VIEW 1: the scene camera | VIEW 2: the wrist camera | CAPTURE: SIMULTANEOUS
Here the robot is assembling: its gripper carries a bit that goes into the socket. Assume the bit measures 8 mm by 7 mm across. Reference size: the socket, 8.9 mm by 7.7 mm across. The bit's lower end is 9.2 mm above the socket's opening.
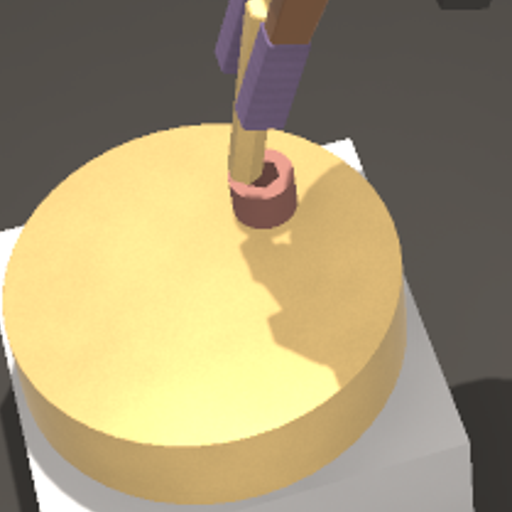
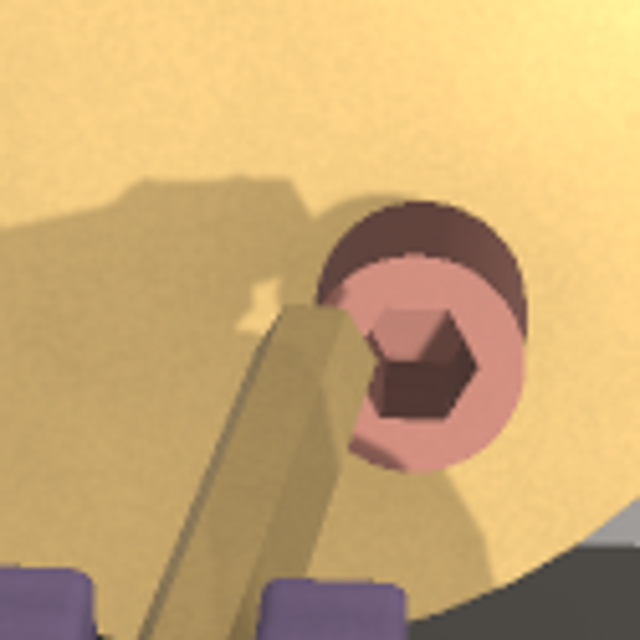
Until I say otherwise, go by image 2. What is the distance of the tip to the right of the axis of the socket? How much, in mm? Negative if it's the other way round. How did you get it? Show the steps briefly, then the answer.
Tip at (317, 351), socket at (414, 364)
Gap along the axis ≈ 9.2 mm
Pushed straight in, it lands at (328, 296)
Its miss has a component of 95.5 px to the left
Scale that way ≈ 14.62 px/mm
Offset = 95.5 / 14.62 = 6.5 mm
So: -6.5
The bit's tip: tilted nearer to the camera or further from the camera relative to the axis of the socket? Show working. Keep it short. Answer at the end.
Tip at (317, 351)
20 mm back along its center line: (248, 538)
If it were straight, that would be at (289, 492)
The difference has a component of 54.5 px further from the camera
At about 16.77 px/mm, that's 54.5 / 16.77 = 3.2 mm
Its back end leans asin(3.2 / 20) = 9° that way, so its tip points nearer to the camera
So: Nearer
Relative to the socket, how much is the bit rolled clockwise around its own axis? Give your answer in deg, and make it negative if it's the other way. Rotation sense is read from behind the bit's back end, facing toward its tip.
-1
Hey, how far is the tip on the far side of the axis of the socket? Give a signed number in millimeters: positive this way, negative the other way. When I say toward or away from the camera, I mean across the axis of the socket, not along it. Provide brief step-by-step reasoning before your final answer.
Image 2: tip at (317, 351), socket at (414, 364)
Image 1: tip at (244, 171), socket at (260, 173)
Let g be the gap along the axis, d the offset away from image 2's camera, and s the offset to the right in image 2
s ≈ -6.5 mm
In image 2 it looks -0.2 mm out along the axis: 0.39 g + 0.92 d + 0.04 s = -0.2
In image 1 it looks 1.0 mm out along the axis: 0.65 g + 0.02 d + 0.76 s = 1.0
Solving: g = 9.3 mm, d = -3.9 mm
So: -3.9
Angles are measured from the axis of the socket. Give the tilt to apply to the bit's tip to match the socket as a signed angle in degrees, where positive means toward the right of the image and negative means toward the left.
-6°
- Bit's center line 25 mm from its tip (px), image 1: (252, 102)
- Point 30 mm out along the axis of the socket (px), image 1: (247, 84)
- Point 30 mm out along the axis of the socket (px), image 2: (390, 579)
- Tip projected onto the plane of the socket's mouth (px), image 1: (248, 198)
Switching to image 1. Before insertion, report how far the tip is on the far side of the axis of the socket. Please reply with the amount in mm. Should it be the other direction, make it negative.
-6.6
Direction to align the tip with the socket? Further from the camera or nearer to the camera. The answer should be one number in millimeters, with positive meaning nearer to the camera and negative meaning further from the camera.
-6.6
